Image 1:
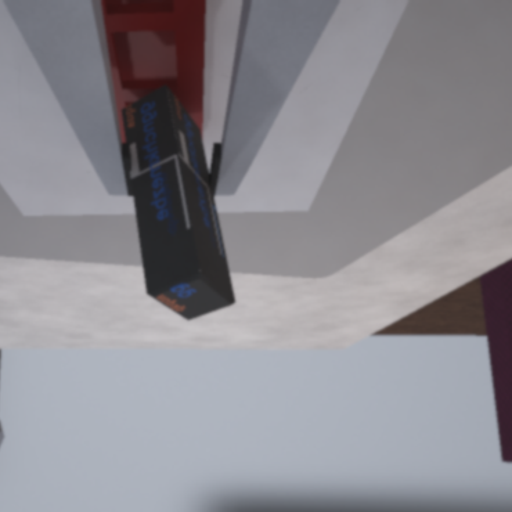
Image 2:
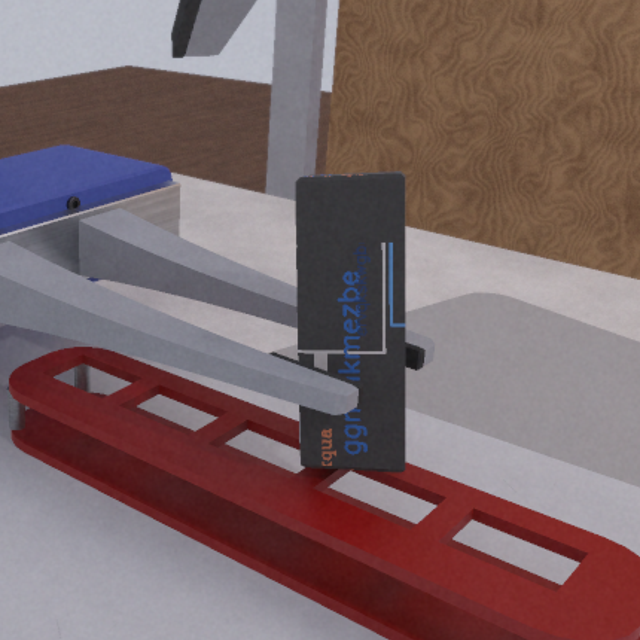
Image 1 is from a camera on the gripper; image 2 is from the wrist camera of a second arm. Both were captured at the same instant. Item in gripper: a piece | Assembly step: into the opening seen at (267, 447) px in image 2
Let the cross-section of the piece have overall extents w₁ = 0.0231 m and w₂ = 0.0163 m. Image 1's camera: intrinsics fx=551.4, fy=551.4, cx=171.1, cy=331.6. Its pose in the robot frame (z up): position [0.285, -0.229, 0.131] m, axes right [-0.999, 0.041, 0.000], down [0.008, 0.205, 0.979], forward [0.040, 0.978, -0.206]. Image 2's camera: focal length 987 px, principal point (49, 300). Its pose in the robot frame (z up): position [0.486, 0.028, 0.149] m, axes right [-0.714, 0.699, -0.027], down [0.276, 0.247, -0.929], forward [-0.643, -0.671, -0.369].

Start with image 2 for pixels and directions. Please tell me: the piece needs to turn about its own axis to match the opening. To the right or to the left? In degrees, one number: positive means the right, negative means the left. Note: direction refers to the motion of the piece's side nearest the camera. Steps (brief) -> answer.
Across its tip, its midline runs from (307, 458) to (401, 463)
Matched to the opening, that would run from (314, 452) to (396, 469)
So it's rolled about 26° to the right
Final answer: -26
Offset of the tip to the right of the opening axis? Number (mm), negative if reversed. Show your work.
Tip at (353, 460), opening at (267, 447)
Gap along the axis ≈ 3.6 mm
Pushed straight in, it lands at (352, 473)
Its miss has a component of 86.7 px to the right
Scale that way ≈ 4.26 px/mm
Offset = 86.7 / 4.26 = 20.4 mm
Final answer: 20.4
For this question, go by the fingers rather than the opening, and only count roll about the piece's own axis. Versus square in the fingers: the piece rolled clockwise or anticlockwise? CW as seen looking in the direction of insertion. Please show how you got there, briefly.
Across its tip, its midline runs from (307, 458) to (401, 463)
Square in the fingers, that would run from (315, 452) to (394, 469)
So it's rolled about 29° anticlockwise
Final answer: Anticlockwise
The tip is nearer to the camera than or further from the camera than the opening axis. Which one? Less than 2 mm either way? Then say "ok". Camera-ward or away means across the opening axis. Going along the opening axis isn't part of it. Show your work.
Image 2: tip at (353, 460), opening at (267, 447)
Image 1: tip at (161, 117), opening at (146, 62)
Let g be the gap along the axis, d the offset away from image 2's camera, and s the offset to the right in image 2
s ≈ 20.3 mm
In image 2 it looks -1.2 mm out along the axis: 0.87 g + 0.5 d - 0.02 s = -1.2
In image 1 it looks 5.1 mm across the axis (right is positive): 0.82 d + 0.57 s = 5.1
Solving: g = 3.6 mm, d = -7.9 mm
Final answer: Nearer
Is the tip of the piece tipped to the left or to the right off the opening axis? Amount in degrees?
Right, 5°
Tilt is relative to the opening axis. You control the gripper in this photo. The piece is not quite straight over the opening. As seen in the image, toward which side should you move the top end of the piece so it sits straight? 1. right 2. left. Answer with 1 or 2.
1
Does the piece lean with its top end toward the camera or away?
away
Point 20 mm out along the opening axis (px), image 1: (145, 124)
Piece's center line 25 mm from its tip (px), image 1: (172, 179)
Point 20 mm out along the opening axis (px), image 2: (272, 375)
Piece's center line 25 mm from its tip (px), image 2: (352, 356)
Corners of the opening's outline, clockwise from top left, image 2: (207, 443), (247, 419), (328, 451), (289, 478)
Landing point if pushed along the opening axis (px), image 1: (161, 107)
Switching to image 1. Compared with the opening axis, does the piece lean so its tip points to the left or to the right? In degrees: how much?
Left, 8°
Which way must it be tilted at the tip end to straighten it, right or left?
right
